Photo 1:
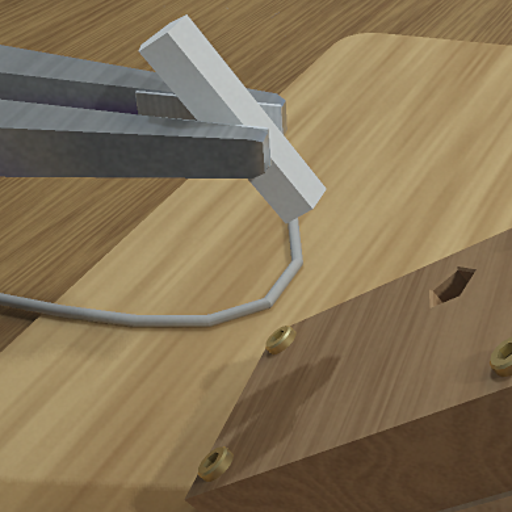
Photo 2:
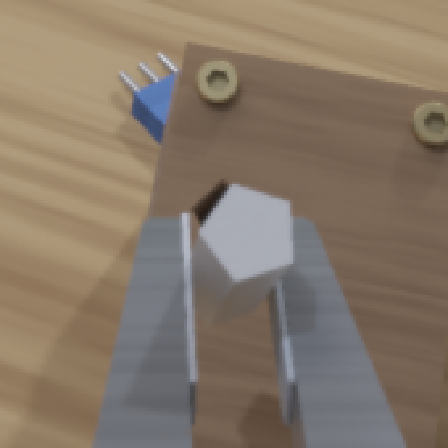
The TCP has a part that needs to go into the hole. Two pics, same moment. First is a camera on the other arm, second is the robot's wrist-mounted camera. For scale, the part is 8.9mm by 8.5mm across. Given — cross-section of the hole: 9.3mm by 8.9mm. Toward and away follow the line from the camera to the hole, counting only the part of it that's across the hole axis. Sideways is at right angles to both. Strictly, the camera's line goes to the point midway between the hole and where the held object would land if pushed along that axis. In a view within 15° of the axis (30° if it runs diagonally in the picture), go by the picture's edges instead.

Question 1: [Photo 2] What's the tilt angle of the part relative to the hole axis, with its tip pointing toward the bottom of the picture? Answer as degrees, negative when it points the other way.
+2
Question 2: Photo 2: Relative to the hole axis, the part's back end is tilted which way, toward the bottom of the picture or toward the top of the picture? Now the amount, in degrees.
up, 2°
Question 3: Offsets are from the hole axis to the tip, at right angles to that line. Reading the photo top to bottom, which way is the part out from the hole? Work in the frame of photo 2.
Toward the bottom
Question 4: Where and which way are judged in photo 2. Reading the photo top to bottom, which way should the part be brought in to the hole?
Toward the top
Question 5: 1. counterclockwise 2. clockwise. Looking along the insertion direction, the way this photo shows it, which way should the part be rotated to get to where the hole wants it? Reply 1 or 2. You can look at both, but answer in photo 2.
2
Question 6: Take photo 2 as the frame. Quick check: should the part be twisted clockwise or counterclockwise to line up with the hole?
clockwise
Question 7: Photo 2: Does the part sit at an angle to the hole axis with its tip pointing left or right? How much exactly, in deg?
left, 1°
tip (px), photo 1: (303, 205)
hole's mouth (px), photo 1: (450, 285)
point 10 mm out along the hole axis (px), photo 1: (415, 243)
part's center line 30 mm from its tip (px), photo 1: (176, 51)
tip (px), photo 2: (219, 288)
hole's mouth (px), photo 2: (227, 217)
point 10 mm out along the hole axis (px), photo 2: (233, 204)
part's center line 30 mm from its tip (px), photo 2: (246, 238)
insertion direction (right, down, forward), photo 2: [-0.02, 0.33, 0.94]
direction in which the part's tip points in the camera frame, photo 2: [-0.03, 0.37, 0.93]
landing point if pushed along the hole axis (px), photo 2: (206, 309)
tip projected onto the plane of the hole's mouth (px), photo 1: (393, 307)
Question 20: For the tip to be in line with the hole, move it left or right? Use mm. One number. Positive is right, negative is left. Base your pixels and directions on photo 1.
+10
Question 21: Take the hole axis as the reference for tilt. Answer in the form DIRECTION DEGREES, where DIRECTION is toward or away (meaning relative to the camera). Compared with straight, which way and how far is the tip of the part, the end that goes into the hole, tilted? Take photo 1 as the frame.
away 2
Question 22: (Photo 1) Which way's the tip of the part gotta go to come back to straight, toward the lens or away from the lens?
Toward
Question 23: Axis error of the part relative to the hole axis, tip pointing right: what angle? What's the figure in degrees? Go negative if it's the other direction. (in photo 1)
-2
